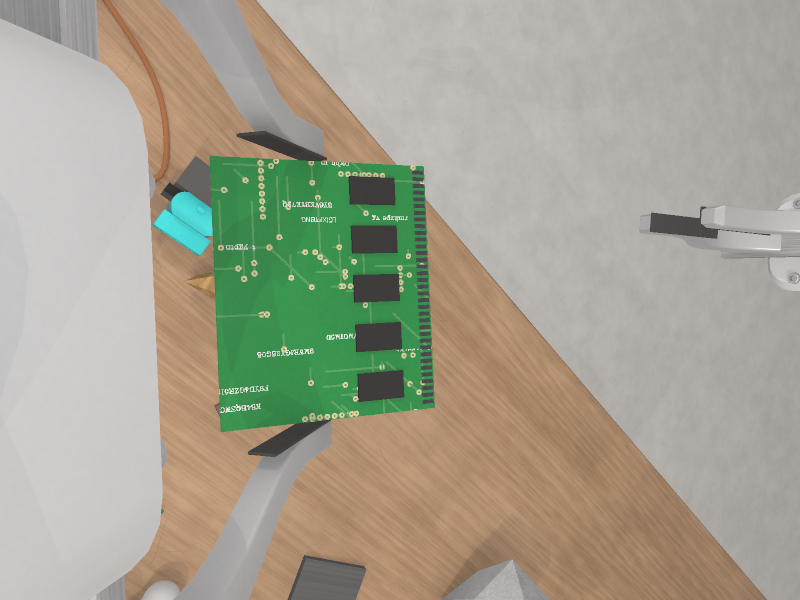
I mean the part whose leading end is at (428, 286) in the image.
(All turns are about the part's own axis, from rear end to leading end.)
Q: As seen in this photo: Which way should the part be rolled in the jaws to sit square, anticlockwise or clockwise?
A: Clockwise
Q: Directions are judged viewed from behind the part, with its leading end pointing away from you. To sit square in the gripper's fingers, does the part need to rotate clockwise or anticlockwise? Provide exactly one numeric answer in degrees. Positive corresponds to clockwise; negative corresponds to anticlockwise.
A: 5
